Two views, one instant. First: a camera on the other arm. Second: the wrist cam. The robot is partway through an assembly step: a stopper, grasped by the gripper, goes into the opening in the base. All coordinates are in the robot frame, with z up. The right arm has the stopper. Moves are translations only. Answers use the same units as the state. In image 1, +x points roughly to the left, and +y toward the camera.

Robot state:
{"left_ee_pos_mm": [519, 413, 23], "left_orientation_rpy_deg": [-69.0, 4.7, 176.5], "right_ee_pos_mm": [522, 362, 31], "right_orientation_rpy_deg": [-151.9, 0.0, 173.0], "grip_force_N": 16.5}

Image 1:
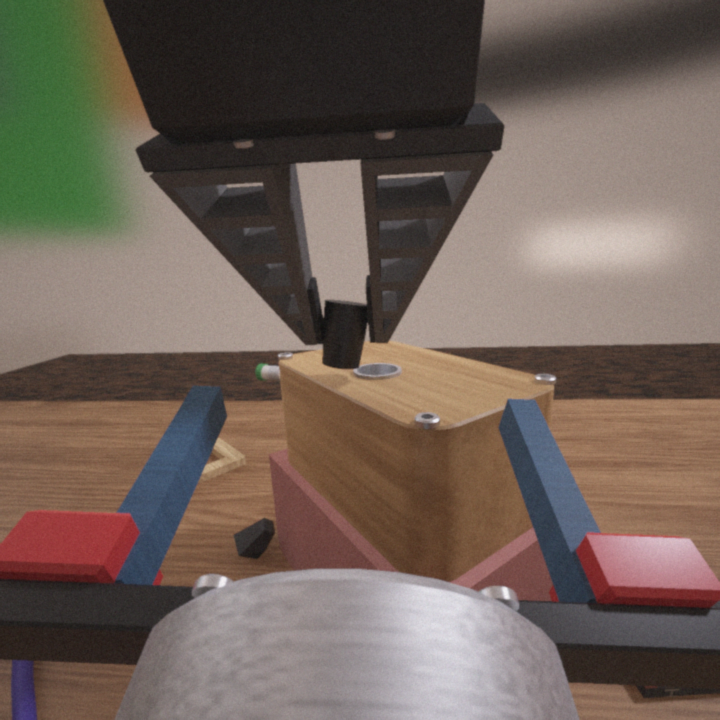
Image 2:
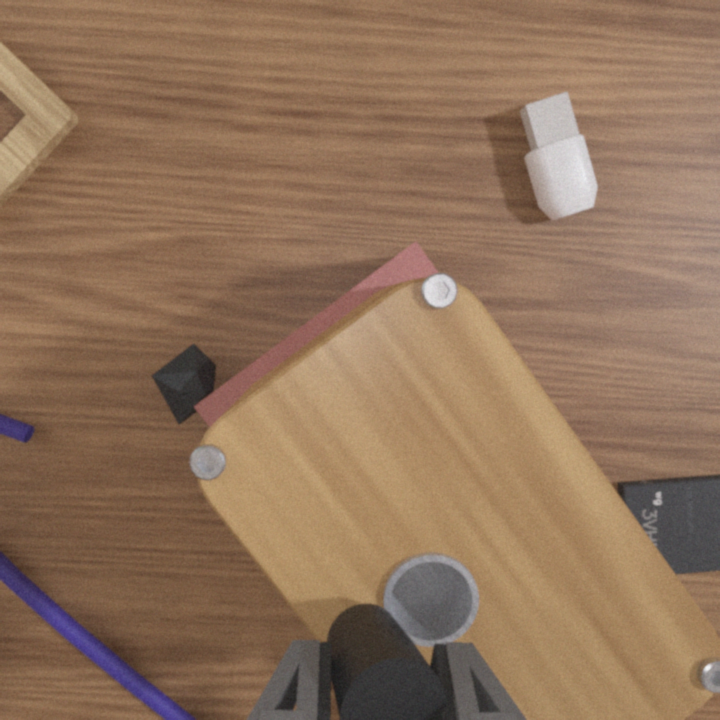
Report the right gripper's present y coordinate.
362
